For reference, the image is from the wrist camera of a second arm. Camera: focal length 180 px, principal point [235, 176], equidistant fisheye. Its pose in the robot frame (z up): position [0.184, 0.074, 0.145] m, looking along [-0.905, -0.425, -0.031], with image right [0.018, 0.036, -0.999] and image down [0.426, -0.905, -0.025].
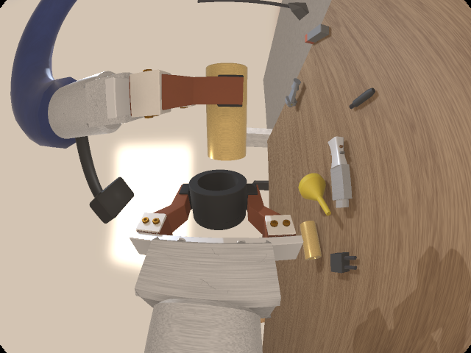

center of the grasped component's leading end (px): [226, 154]
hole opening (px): [217, 180]
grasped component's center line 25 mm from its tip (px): [226, 119]
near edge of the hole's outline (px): [217, 190]
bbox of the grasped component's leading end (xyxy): [207, 149, 245, 160]
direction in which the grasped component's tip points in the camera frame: [-0.01, 0.91, 0.41]
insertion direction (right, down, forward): [0.00, 0.90, 0.43]
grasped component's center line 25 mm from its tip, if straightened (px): [226, 120]
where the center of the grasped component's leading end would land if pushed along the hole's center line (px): [227, 182]
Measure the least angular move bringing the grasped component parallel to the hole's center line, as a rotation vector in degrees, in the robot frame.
[0, 0, -1]
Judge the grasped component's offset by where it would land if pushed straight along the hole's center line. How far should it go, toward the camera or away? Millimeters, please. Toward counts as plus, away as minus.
-3.3 mm
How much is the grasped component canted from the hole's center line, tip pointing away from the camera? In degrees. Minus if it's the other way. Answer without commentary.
-1
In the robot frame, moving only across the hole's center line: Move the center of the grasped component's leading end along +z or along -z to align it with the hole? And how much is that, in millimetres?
7.6 mm +z
